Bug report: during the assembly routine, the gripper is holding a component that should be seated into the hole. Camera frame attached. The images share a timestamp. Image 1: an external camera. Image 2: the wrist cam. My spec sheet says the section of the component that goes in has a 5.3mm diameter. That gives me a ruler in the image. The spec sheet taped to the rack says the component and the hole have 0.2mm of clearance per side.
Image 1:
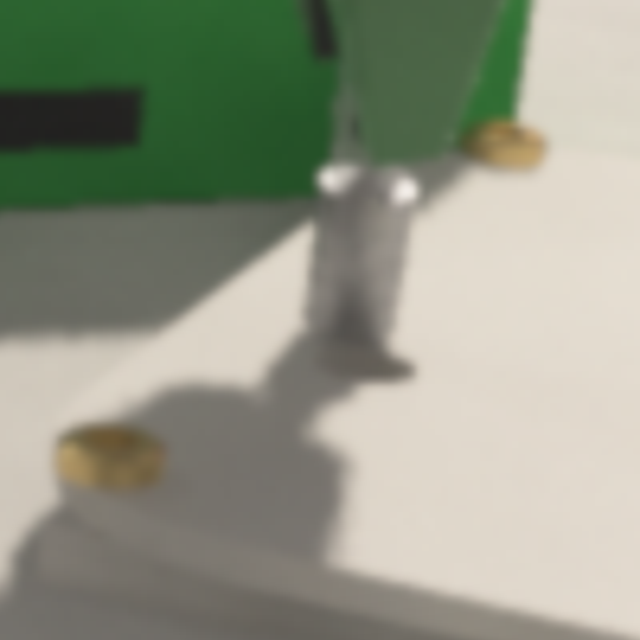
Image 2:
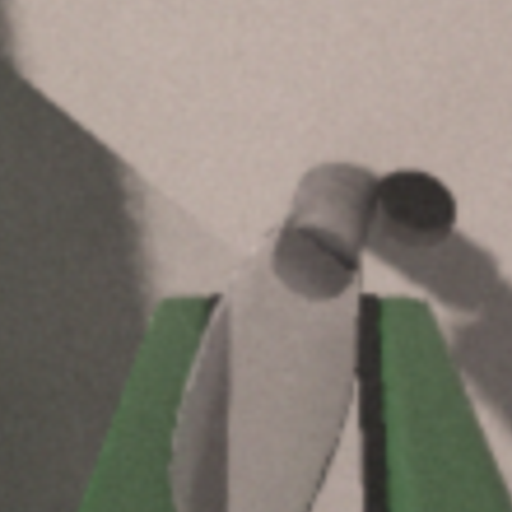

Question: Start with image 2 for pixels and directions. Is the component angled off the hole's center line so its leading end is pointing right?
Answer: no

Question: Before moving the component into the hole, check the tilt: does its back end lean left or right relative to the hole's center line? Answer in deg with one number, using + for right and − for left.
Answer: +3

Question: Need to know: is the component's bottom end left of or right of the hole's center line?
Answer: left

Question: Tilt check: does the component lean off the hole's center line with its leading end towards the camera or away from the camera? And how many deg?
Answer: 1° away
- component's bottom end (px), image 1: (347, 324)
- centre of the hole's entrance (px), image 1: (365, 365)
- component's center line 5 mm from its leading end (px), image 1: (360, 240)
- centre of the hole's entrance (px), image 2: (413, 208)
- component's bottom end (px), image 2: (337, 196)
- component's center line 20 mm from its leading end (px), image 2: (276, 372)
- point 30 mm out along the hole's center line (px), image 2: (300, 490)
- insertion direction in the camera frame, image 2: [0.24, -0.40, 0.88]
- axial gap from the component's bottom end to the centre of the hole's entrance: 0.7 mm
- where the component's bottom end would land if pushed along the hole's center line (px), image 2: (339, 190)
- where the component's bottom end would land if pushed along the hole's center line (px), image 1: (346, 335)
